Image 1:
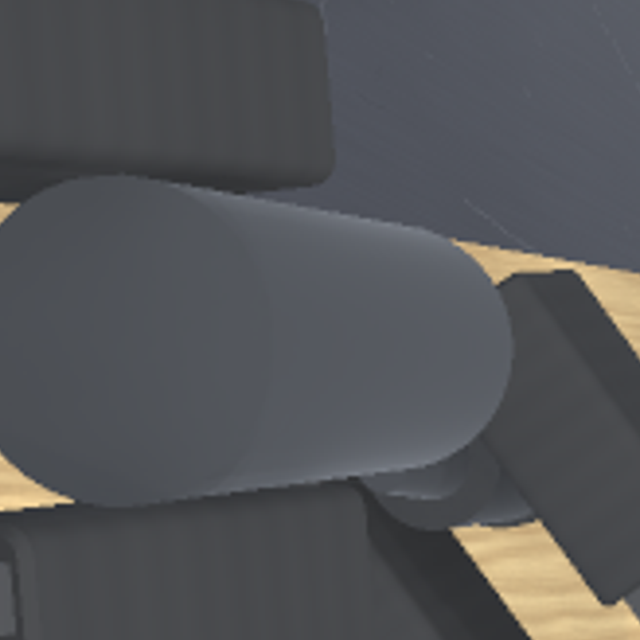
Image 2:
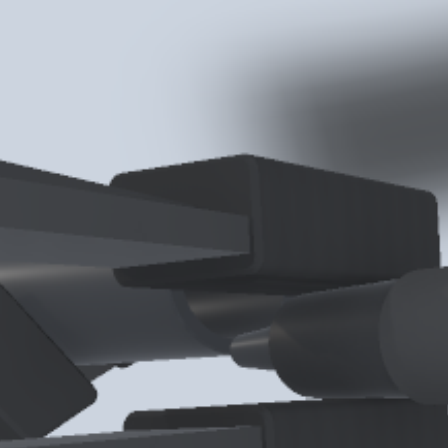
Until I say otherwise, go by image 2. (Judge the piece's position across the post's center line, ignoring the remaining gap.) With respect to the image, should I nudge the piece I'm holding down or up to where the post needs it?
down
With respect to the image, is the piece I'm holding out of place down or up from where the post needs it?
up
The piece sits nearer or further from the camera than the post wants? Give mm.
Further, 5.9 mm.
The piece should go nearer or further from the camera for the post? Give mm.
Nearer, 5.9 mm.
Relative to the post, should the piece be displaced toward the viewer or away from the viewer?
Toward the viewer
